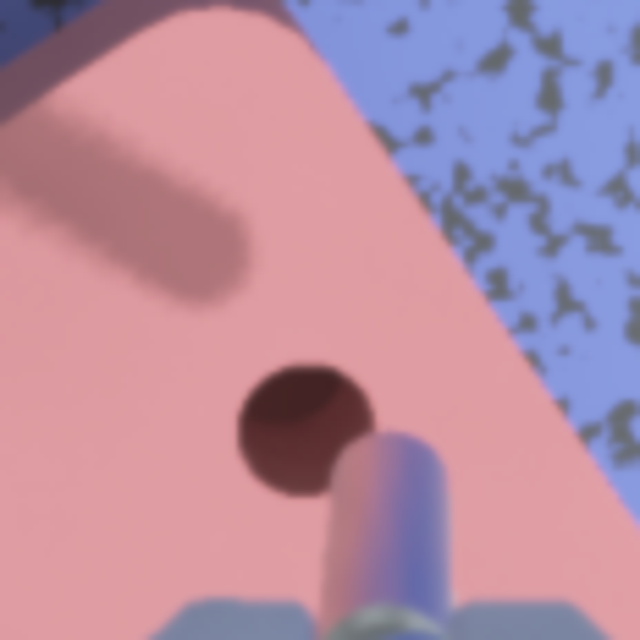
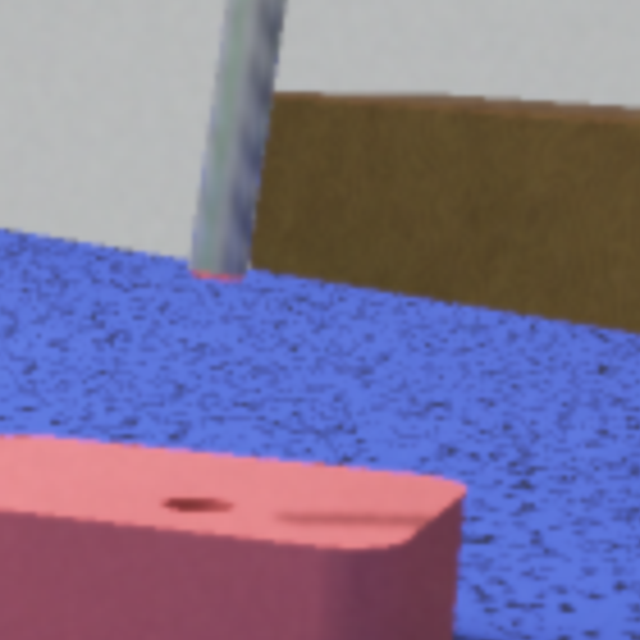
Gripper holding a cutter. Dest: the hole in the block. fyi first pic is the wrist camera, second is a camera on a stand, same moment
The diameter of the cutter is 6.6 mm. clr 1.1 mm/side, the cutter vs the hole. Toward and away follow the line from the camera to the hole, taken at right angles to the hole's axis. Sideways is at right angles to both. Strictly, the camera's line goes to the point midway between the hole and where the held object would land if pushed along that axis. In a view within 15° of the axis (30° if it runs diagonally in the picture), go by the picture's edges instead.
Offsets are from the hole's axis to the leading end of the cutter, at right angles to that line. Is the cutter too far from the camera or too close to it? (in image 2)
Too close to the camera, by 4.3 mm.

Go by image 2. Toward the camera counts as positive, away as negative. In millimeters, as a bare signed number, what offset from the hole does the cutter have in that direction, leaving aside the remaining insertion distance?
4.3

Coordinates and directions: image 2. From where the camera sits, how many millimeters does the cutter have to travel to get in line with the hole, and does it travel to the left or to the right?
0.7 mm, to the left

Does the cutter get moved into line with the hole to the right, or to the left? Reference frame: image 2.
left

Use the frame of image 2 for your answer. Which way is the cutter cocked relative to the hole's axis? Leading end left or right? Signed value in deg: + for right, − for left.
-5.6

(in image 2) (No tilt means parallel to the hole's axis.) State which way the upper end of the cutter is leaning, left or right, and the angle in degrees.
Right, 5.6 degrees

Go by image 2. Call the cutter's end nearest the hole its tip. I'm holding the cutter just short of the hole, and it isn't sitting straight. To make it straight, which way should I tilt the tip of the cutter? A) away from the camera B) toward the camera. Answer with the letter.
A
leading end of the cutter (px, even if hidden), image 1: [390, 485]
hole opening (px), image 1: [306, 430]
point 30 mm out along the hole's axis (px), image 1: [358, 568]
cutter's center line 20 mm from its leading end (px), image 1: [387, 592]
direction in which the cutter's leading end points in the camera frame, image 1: [0.00, -0.19, 0.98]
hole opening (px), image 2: [198, 505]
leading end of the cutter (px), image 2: [215, 279]
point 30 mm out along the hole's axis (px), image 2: [211, 247]
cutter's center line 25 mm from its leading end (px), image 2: [249, 50]
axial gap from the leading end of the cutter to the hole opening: 26.9 mm
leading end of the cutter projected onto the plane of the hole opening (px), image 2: [204, 513]
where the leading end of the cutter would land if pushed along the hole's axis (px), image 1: [340, 370]

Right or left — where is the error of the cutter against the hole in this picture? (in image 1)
Right
